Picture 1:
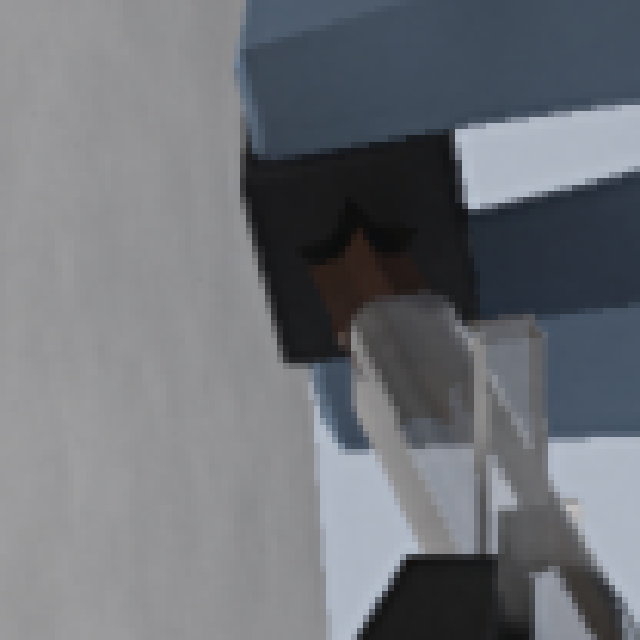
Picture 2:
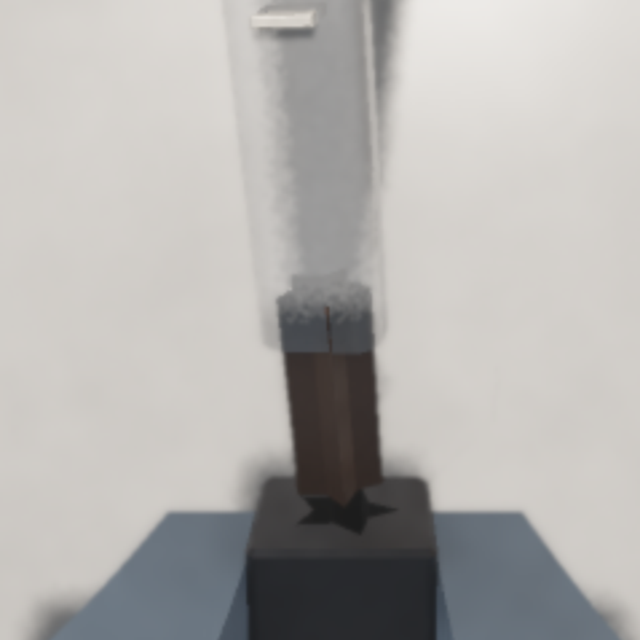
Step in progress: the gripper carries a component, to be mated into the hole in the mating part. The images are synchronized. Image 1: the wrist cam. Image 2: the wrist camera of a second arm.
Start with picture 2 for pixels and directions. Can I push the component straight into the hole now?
Not yet. Tilt the component's back end 4 degrees right and 11 degrees away from the camera, pivoting on its tip. Twist it 10 degrees counterclockwise, as seen from its back end. Then guide it straight in.
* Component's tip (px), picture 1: (359, 276)
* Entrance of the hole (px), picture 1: (362, 257)
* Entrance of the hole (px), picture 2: (343, 509)
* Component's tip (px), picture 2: (339, 481)
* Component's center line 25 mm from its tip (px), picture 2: (306, 107)
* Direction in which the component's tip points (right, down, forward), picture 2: [0.06, 0.90, 0.43]
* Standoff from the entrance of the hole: 1.9 mm
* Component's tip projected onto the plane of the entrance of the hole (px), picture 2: (339, 508)
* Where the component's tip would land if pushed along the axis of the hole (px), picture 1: (359, 263)
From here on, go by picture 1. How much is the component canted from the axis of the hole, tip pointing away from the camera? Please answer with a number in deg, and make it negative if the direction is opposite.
-1
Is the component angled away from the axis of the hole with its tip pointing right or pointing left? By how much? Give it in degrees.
Left, 11 degrees
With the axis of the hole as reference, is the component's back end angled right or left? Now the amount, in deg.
Right, 11 degrees
